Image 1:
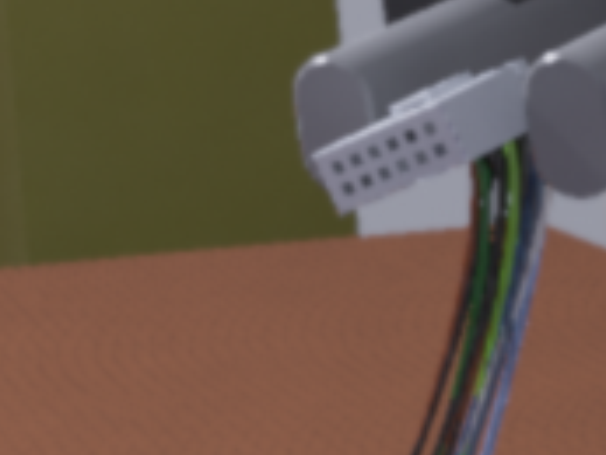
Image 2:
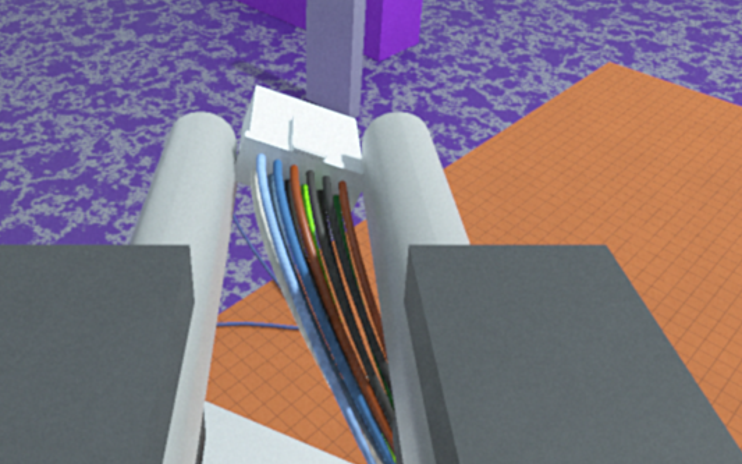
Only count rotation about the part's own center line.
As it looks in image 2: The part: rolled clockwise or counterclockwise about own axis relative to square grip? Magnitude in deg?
clockwise, 20°

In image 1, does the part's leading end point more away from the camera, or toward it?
toward
